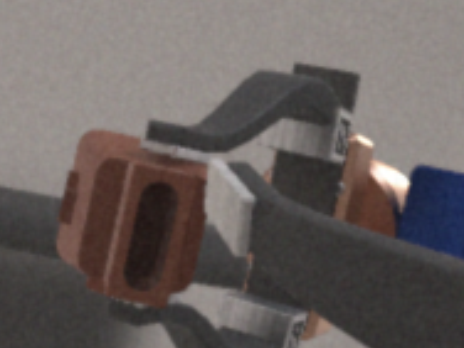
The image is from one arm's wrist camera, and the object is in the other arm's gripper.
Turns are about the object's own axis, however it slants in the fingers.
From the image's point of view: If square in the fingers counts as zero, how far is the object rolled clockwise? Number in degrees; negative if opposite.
0
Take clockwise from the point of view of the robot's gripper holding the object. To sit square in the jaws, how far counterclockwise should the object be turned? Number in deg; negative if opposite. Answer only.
0
